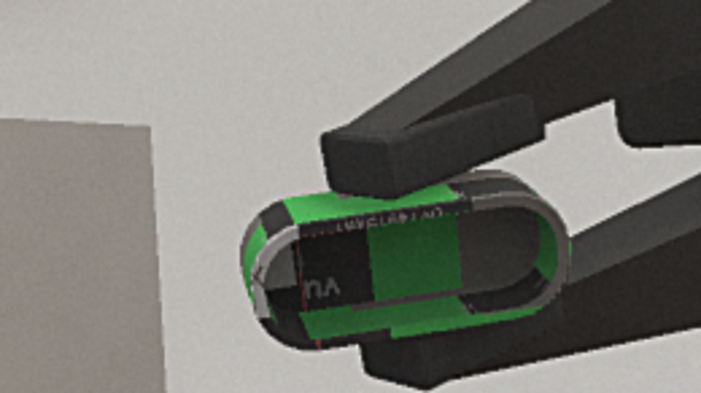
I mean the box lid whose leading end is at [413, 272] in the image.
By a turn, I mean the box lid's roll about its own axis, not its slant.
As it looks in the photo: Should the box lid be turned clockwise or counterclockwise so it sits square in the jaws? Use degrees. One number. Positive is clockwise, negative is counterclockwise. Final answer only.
-4

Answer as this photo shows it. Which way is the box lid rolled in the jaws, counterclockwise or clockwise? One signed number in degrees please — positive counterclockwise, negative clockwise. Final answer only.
-4

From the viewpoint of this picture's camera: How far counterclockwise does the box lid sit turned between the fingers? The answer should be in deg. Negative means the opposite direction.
-4

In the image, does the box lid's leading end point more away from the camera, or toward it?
Toward

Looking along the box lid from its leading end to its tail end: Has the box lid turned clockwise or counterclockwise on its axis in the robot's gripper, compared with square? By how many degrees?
4° clockwise
